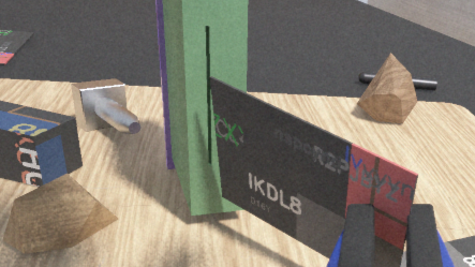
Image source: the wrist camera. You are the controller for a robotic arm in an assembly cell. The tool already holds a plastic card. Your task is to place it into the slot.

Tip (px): (216, 141)
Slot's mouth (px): (208, 100)
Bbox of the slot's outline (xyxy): [205, 28, 211, 163]
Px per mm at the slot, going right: 2.7
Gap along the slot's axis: 4.9 mm
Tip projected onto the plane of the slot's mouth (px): (214, 136)
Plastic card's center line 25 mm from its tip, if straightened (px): (231, 170)

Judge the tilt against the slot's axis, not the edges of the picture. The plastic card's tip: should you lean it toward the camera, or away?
away

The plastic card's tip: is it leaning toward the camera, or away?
toward

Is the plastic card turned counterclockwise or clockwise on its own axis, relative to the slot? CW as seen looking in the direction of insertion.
Counterclockwise

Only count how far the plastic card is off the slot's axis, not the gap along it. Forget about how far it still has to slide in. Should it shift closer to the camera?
Yes

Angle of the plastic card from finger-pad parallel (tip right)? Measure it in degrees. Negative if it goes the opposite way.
-56

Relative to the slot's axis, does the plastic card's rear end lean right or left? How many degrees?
27° right
